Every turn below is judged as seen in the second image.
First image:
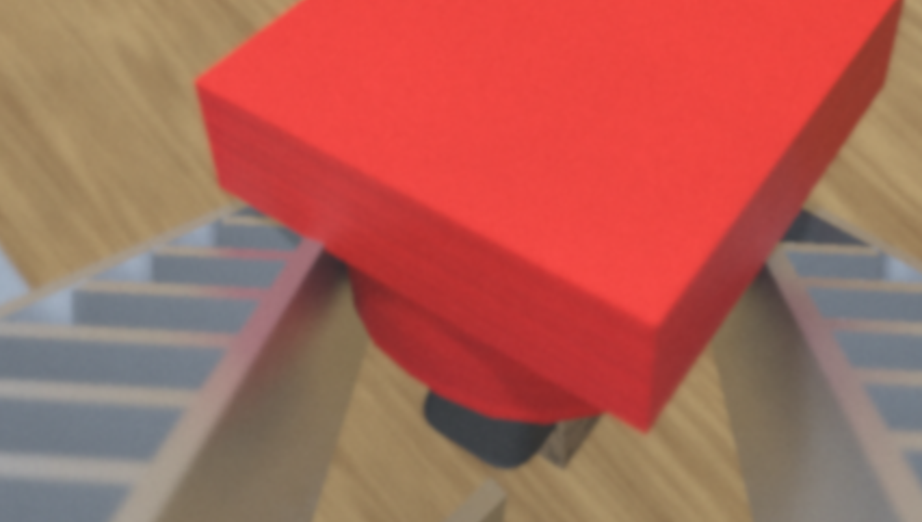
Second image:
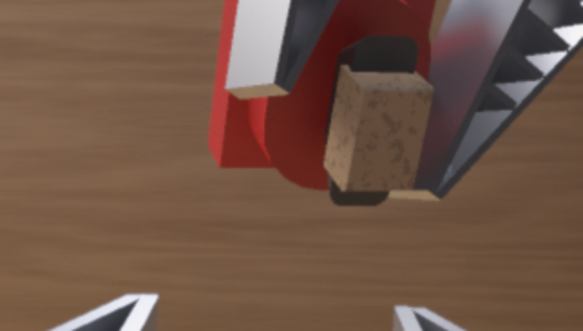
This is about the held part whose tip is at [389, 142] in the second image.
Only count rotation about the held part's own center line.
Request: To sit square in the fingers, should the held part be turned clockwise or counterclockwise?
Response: Clockwise
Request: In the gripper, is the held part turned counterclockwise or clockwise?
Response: Counterclockwise
